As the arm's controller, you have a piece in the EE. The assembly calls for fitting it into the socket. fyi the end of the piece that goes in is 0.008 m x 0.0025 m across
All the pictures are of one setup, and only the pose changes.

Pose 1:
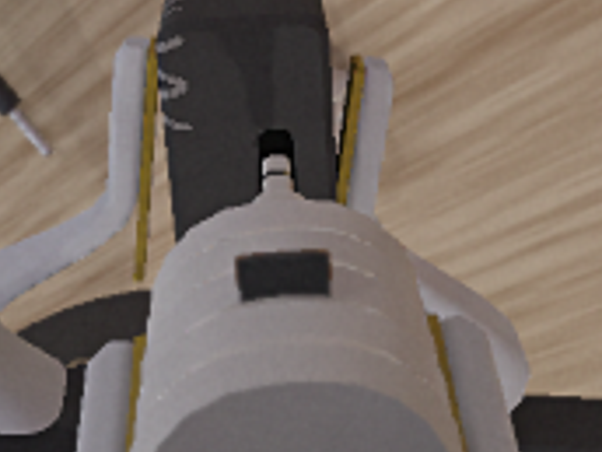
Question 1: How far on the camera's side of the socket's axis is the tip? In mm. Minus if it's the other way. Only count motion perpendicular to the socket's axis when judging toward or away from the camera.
2

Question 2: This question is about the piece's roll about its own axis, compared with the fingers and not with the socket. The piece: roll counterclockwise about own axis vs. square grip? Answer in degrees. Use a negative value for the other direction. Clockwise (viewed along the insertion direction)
0

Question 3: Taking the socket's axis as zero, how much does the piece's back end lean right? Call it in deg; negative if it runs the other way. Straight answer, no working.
0

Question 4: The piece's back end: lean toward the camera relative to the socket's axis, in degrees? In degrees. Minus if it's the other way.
0

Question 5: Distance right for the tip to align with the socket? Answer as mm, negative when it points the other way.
0

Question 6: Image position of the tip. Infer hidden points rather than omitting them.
(277, 186)

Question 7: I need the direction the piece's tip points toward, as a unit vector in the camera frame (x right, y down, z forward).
[-0.06, -0.35, 0.93]

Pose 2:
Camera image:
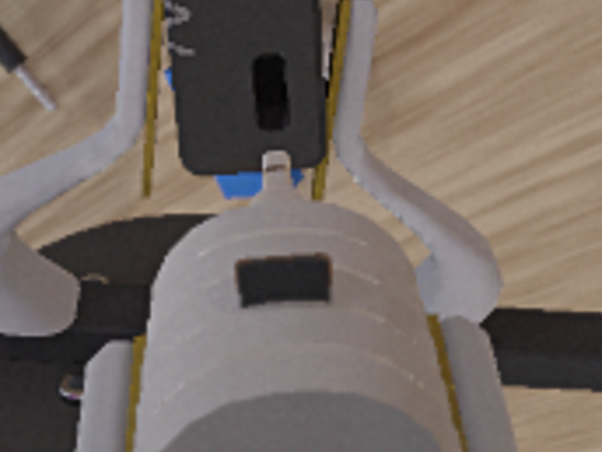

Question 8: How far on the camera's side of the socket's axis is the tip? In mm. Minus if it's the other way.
0

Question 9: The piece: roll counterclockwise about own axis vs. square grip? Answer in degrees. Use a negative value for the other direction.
0

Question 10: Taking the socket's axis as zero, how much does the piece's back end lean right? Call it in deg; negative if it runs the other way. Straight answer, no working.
0

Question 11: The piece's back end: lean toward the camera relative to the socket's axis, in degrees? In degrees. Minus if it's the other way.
0

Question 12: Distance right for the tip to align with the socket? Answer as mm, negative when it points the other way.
0

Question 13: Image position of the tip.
(277, 181)

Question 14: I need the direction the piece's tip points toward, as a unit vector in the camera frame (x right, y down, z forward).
[-0.06, -0.37, 0.93]

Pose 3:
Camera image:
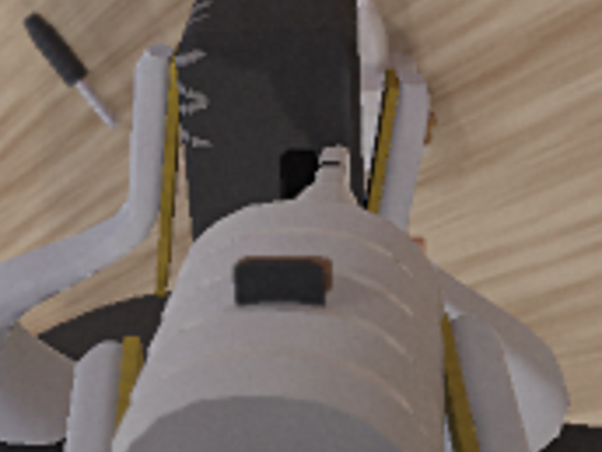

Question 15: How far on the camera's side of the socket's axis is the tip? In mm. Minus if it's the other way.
2

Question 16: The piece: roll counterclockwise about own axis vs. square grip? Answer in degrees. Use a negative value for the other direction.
0

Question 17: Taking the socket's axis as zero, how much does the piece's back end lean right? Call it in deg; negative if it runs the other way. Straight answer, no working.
-4

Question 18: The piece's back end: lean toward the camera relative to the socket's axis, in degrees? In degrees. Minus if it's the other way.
-1

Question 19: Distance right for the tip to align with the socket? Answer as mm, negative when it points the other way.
-4

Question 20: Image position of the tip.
(338, 175)

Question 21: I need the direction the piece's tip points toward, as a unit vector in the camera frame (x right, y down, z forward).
[0.09, -0.39, 0.92]

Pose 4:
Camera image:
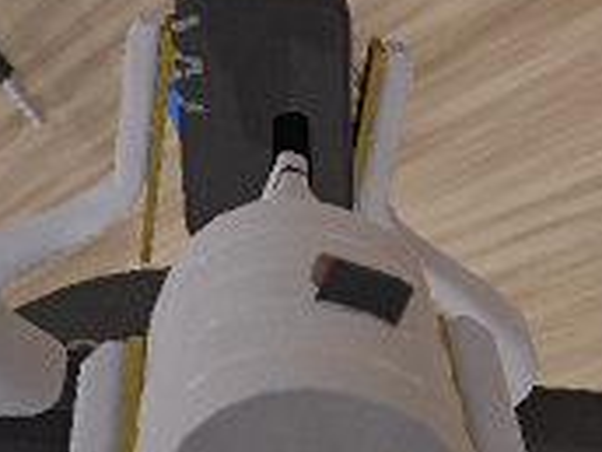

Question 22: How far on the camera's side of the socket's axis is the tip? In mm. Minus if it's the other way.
0

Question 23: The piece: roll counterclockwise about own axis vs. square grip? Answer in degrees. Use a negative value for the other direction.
-25

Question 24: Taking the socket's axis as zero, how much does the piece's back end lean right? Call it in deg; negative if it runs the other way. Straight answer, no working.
0

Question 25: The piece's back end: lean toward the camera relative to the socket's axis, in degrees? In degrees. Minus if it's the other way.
0

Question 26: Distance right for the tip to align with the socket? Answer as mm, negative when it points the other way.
1

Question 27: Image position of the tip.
(278, 181)

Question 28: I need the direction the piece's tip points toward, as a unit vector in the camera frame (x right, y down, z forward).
[-0.06, -0.37, 0.93]

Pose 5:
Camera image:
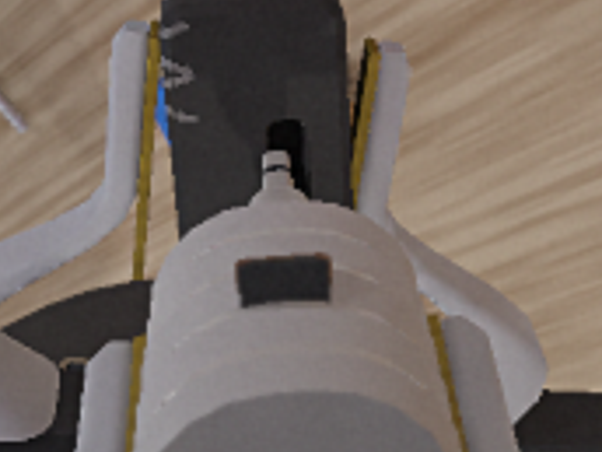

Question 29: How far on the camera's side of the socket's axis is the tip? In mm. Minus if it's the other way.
-1

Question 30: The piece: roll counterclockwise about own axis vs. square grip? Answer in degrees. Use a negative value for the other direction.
0

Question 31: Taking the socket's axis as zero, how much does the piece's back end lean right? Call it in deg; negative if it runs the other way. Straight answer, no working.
-1

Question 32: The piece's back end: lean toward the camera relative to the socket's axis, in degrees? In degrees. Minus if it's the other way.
0

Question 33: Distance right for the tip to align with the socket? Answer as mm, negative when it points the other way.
1

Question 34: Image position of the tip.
(277, 181)

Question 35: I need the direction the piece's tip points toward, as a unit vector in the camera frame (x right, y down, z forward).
[-0.06, -0.37, 0.93]

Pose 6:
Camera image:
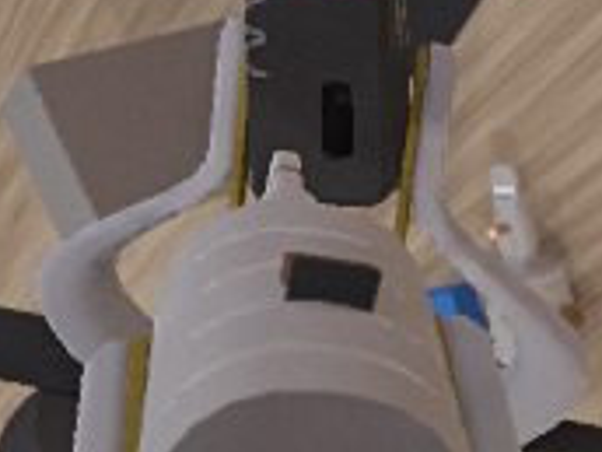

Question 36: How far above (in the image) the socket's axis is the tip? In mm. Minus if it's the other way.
-3

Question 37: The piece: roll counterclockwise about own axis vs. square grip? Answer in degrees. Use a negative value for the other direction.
-15

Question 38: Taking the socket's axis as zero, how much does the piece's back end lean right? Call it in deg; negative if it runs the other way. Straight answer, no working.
16

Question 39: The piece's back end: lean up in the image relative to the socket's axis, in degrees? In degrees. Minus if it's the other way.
-17

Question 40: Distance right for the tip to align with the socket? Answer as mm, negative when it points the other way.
0

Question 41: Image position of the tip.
(278, 181)

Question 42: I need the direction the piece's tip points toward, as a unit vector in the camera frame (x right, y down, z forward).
[-0.06, -0.37, 0.93]

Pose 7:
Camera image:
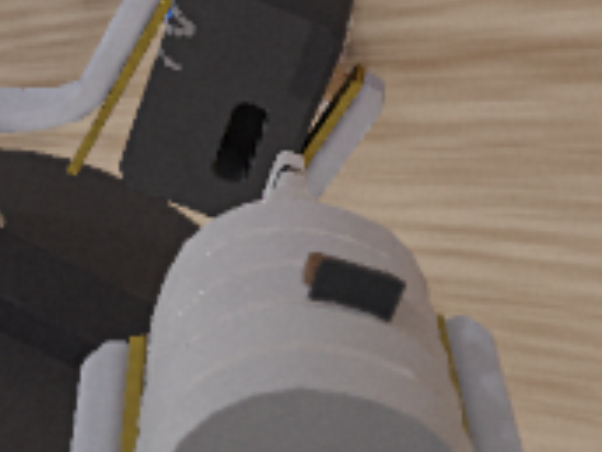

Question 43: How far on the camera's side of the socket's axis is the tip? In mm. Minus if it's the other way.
2

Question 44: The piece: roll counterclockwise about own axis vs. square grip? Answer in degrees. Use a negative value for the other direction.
-22

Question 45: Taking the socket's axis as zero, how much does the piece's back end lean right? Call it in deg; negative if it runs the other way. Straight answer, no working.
7

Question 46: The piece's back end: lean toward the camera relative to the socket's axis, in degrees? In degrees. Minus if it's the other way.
6

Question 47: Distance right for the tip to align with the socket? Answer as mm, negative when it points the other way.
-5

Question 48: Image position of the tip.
(278, 181)

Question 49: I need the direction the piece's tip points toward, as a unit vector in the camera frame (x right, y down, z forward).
[-0.06, -0.37, 0.93]

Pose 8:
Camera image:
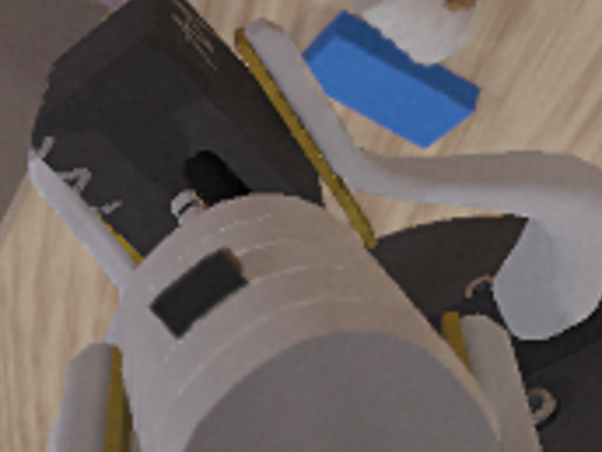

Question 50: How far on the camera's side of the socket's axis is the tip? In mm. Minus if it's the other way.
-3

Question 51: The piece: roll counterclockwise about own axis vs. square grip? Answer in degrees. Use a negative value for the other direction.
33

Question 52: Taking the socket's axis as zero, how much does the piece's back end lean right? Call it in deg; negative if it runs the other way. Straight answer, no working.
10

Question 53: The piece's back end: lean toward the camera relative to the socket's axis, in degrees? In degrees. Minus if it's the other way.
9

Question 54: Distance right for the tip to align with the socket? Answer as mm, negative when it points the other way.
2

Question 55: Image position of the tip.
(201, 219)

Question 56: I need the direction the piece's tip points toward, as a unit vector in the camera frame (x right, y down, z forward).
[-0.26, -0.25, 0.93]
